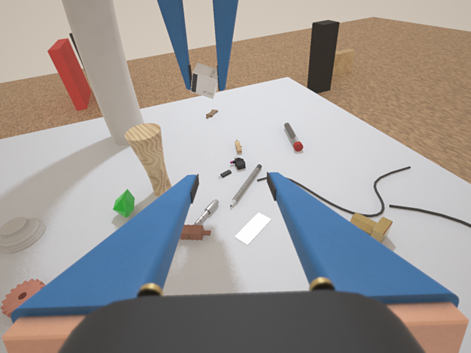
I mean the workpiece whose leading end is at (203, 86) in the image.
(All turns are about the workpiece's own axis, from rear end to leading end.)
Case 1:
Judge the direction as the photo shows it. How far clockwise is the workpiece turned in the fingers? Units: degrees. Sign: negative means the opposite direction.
20.9
